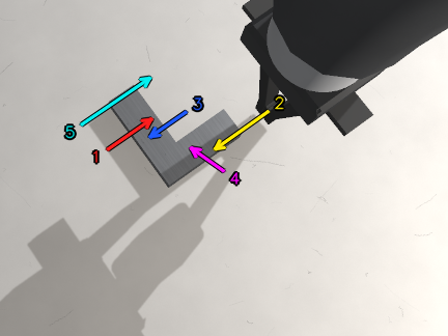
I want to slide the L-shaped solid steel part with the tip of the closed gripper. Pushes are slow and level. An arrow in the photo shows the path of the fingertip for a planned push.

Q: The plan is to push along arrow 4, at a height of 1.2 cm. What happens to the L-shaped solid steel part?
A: It slides along with almost no turn.
